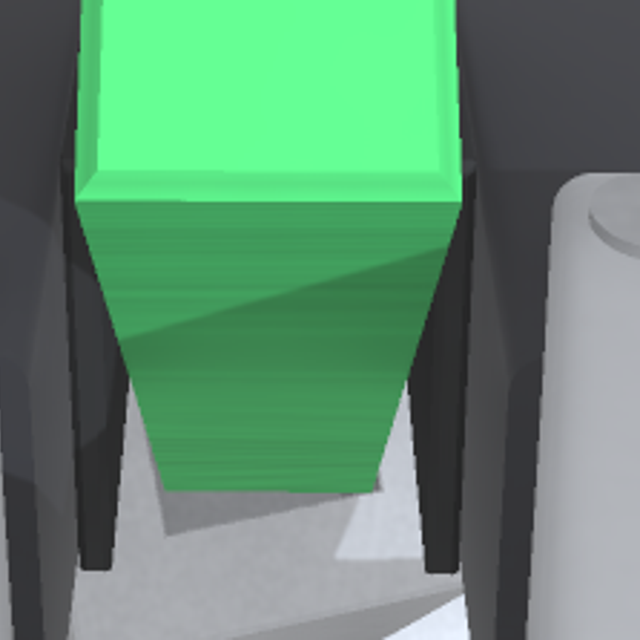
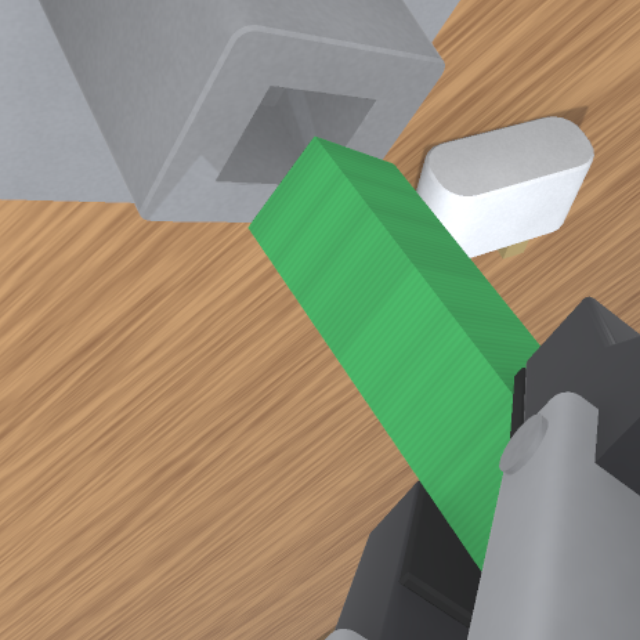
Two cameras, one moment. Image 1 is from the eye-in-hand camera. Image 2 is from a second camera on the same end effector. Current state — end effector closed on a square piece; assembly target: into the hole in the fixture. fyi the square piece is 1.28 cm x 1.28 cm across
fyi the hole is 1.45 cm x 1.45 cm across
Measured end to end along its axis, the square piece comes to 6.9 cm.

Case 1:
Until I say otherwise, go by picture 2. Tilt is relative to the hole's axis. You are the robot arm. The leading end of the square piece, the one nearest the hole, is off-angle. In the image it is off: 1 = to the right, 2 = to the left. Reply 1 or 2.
2
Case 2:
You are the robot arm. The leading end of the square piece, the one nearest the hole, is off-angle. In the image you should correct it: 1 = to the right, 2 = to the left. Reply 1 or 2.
1
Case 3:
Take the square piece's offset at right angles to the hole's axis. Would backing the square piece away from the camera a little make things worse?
No
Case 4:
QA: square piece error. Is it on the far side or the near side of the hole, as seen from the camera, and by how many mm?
Near side, 0.7 mm
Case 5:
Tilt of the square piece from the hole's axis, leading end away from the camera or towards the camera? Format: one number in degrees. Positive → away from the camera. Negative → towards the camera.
5
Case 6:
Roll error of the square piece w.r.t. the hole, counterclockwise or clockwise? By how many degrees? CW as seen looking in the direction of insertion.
13 degrees clockwise
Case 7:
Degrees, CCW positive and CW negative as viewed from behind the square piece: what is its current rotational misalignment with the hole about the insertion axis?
-13°
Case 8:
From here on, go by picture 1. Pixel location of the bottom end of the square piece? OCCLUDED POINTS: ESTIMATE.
(267, 389)
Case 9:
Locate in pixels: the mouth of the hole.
(251, 400)
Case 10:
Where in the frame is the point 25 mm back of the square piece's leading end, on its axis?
(267, 300)
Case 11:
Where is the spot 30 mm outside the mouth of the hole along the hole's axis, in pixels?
(320, 286)
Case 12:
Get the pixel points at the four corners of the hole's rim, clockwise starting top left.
(123, 313), (329, 275), (381, 488), (167, 533)
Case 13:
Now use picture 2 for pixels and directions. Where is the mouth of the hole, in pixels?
(297, 141)
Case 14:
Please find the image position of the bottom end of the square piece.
(319, 190)
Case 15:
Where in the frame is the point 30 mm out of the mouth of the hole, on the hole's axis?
(416, 352)
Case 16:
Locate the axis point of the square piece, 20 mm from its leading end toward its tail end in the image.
(413, 316)
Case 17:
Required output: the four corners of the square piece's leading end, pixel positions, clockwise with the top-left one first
(312, 139), (381, 163), (326, 235), (254, 218)
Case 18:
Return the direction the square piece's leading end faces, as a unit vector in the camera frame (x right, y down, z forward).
[-0.56, -0.71, 0.43]
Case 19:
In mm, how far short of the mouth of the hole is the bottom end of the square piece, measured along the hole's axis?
7.6 mm
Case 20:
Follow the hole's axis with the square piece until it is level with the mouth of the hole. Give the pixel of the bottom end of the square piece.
(291, 140)
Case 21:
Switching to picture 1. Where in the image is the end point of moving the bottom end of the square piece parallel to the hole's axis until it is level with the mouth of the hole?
(253, 413)
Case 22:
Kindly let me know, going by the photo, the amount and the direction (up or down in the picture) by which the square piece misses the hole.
Down, 0.8 mm
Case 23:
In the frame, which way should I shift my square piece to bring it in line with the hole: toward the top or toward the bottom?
top
